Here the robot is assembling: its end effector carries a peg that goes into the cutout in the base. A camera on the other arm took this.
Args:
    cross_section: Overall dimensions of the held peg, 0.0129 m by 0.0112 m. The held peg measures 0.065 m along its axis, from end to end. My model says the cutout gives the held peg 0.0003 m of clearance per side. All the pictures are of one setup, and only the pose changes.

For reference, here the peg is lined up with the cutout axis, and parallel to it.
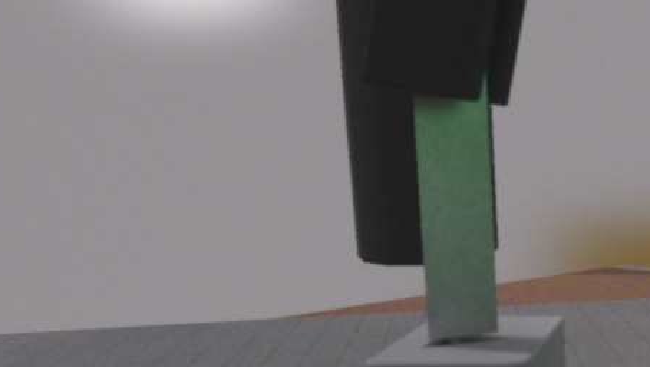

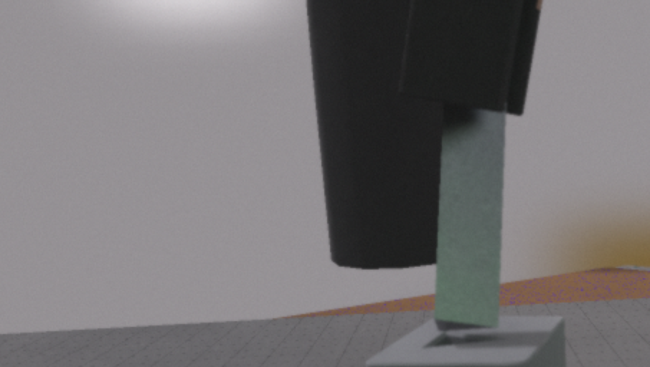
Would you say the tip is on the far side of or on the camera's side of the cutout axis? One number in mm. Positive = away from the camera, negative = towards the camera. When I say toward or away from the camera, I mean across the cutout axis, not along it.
-0.2
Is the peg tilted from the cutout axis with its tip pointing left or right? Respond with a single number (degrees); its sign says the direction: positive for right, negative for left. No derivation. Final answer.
-6
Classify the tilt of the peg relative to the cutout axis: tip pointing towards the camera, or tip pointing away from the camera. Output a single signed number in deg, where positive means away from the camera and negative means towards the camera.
-20

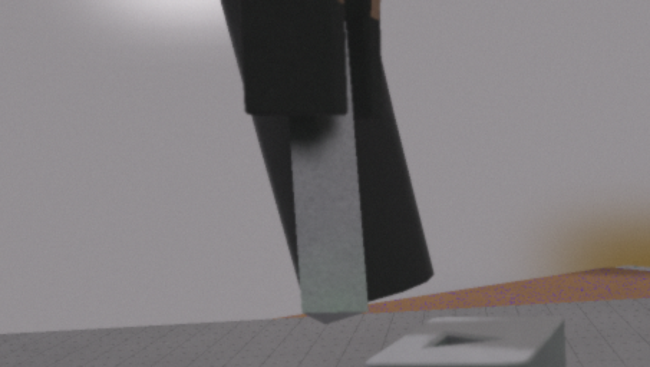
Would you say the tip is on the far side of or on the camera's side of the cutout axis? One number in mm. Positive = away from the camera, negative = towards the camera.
18.2
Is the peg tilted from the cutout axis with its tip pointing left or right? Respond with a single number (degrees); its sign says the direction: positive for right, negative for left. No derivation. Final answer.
1
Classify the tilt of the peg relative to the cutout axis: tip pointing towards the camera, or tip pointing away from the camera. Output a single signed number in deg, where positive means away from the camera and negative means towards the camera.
-21

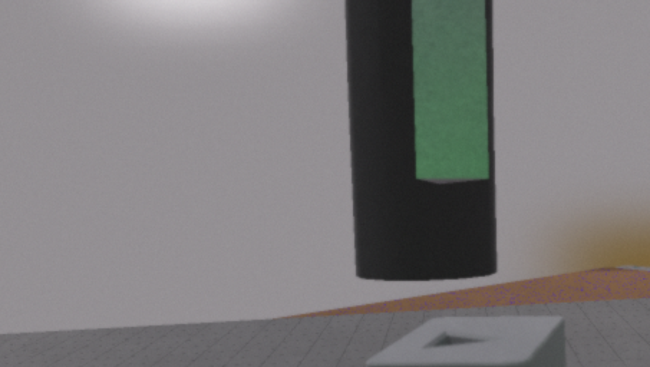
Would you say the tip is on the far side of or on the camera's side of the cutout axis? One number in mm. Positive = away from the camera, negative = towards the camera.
2.3
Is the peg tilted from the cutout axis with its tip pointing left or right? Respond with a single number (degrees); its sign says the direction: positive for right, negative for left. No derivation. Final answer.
-2
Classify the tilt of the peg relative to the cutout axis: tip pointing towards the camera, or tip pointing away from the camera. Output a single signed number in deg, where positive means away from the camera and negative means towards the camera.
-7

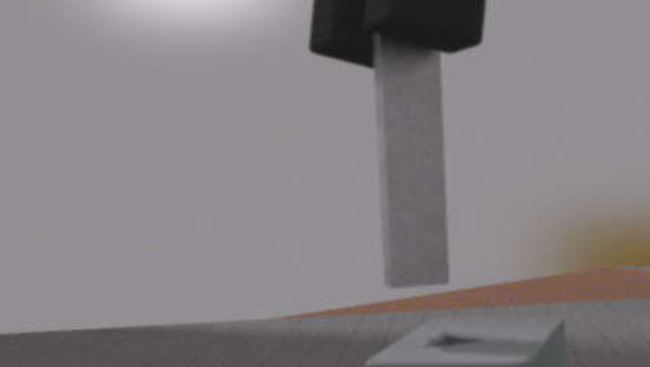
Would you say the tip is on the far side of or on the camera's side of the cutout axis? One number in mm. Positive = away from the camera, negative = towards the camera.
2.0
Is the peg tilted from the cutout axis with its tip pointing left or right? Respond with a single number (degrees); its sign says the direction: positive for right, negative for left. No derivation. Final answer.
-1
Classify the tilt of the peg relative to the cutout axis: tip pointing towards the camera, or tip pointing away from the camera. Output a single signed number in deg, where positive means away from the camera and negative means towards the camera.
-4

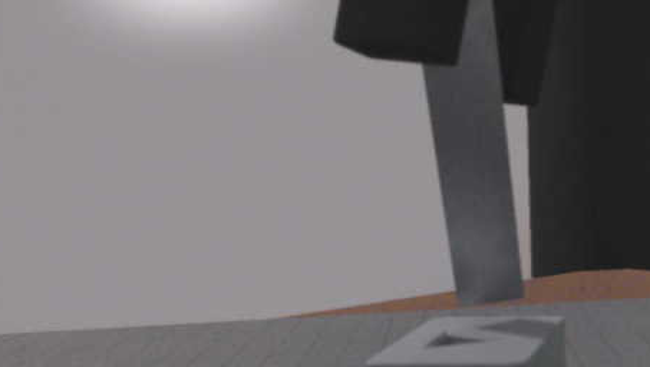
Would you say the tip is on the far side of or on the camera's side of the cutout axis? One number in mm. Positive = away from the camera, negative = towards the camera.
15.7
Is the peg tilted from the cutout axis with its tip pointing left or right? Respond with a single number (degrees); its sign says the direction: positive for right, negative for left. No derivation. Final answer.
4
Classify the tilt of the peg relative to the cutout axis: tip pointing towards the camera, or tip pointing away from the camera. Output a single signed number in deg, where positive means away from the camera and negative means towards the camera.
20

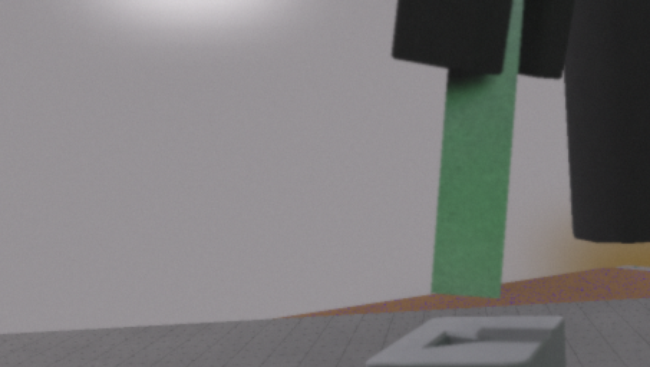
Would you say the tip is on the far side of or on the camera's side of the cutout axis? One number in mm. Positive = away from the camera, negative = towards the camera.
6.0
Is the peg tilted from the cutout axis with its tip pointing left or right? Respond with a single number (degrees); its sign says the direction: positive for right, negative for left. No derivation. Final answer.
-8
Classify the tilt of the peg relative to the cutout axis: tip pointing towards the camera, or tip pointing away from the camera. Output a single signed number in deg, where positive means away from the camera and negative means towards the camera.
-9
